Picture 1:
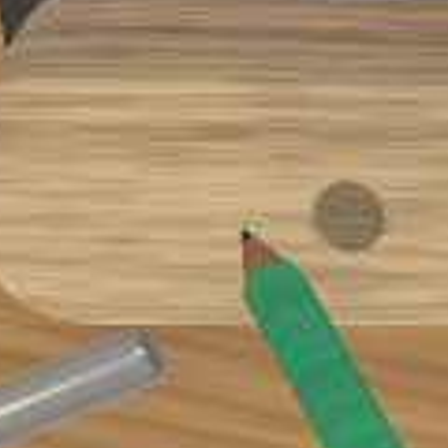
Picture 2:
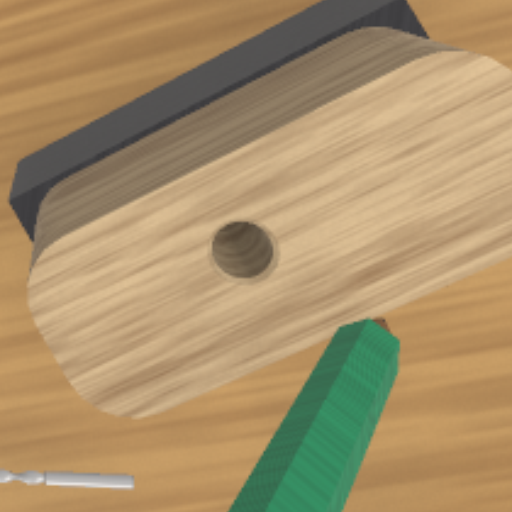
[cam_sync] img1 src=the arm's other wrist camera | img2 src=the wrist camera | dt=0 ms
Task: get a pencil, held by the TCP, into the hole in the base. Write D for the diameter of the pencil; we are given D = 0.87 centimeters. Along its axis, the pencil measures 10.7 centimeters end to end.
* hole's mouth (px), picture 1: (349, 221)
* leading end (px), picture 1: (244, 232)
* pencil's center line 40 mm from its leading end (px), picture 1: (355, 433)
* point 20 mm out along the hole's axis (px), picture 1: (347, 280)
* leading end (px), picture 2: (382, 320)
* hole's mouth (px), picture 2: (243, 251)
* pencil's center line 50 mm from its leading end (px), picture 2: (305, 475)
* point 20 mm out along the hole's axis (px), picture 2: (265, 293)
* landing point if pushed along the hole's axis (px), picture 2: (336, 264)
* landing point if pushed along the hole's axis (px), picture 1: (256, 161)

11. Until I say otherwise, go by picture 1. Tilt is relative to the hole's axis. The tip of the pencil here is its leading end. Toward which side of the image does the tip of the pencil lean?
Left

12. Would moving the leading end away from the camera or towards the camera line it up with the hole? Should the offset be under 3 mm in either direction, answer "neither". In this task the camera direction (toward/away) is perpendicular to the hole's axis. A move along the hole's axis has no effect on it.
away

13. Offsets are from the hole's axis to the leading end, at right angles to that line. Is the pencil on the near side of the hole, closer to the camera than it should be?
Yes

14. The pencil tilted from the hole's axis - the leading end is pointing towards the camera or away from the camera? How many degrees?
towards, 10°

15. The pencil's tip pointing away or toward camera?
toward

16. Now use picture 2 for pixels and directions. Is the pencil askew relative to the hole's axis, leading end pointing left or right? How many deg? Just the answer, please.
right, 25°

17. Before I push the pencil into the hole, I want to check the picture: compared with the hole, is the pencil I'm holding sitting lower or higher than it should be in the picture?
lower

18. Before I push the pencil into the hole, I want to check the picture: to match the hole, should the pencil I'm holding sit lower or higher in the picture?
higher
